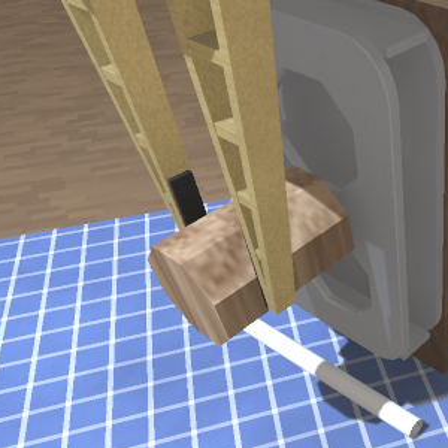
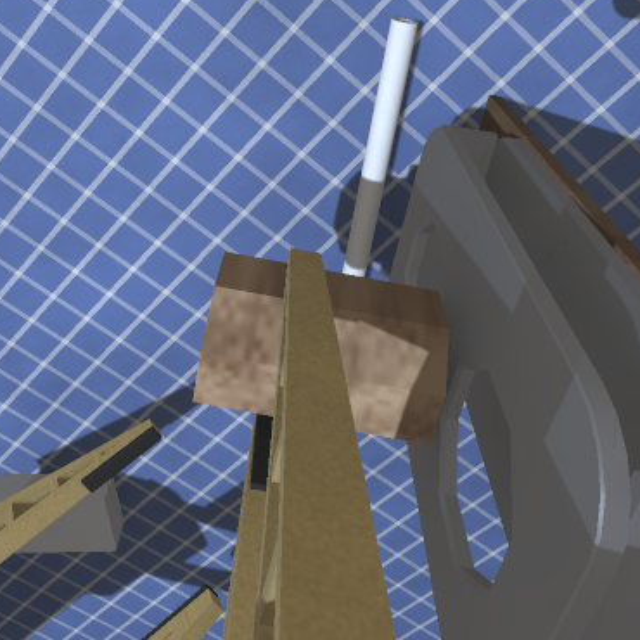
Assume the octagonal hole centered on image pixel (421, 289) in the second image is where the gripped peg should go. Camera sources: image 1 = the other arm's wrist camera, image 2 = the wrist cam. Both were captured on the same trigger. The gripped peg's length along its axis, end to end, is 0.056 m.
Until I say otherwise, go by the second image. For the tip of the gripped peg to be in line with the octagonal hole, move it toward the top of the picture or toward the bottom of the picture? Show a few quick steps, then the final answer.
Tip at (425, 365), octagonal hole at (421, 289)
Gap along the axis ≈ 4.0 mm
Pushed straight in, it lands at (440, 367)
Its miss has a component of 74.0 px toward the bottom of the picture
Scale that way ≈ 3.76 px/mm
Offset = 74.0 / 3.76 = 19.7 mm
Final answer: up
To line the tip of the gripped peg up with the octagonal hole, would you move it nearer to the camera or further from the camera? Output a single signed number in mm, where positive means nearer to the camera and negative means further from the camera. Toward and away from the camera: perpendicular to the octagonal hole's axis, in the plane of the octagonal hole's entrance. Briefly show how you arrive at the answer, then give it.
The second image: tip at (425, 365), octagonal hole at (421, 289)
The first image: tip at (317, 214), octagonal hole at (333, 271)
Let g be the gap along the axis, d the offset away from the second image's camera, and s the offset downward in the second image
s ≈ 19.7 mm
In the second image it looks -2.7 mm out along the axis: 0.96 g + 0.27 d - 0.01 s = -2.7
In the first image it looks -20.0 mm across the axis (down is positive): 0.99 d + 0.13 s = -20.0
Solving: g = 3.8 mm, d = -22.8 mm
Final answer: -22.8
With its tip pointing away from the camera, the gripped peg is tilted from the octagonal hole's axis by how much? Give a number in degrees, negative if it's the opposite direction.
-1
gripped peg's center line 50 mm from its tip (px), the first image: (203, 289)
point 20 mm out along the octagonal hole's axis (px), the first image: (296, 297)
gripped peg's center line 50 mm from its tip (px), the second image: (233, 329)
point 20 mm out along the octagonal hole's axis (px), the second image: (355, 280)
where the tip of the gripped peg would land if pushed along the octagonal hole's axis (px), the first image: (325, 210)
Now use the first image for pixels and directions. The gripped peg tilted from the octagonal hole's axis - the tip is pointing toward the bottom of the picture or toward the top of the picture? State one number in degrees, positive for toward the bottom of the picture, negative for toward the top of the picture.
-1
